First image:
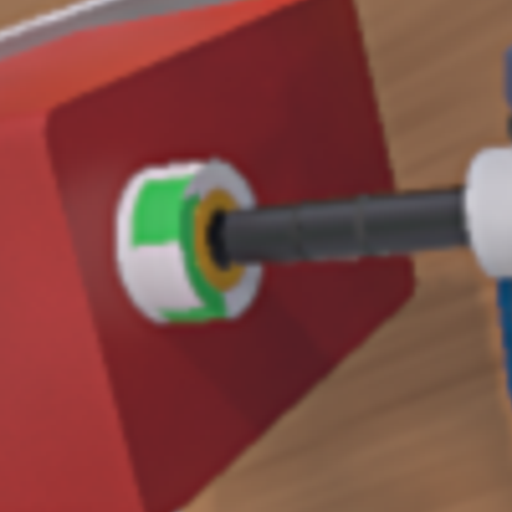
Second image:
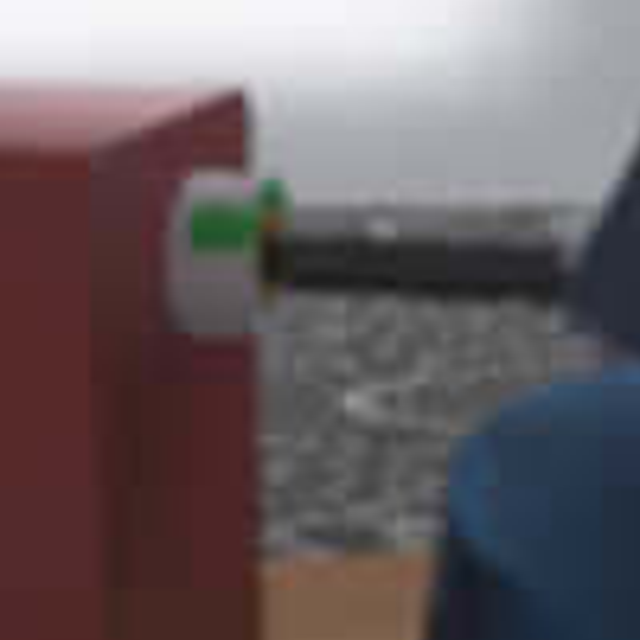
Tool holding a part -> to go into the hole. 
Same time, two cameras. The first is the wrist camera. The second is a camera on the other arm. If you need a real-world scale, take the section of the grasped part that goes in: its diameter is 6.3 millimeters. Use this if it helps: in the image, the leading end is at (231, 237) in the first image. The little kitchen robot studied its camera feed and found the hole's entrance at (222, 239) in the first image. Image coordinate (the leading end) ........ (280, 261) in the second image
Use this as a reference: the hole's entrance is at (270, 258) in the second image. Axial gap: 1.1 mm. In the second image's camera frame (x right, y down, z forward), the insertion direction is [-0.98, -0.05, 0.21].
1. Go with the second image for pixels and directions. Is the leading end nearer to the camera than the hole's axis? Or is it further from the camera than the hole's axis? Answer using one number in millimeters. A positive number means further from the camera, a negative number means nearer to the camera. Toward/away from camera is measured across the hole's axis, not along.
0.1
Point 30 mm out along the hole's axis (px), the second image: (561, 272)
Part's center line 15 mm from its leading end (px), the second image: (424, 268)
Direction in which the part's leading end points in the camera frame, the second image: [-0.98, -0.05, 0.21]
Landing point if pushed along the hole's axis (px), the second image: (270, 260)
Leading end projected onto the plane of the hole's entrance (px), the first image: (223, 238)
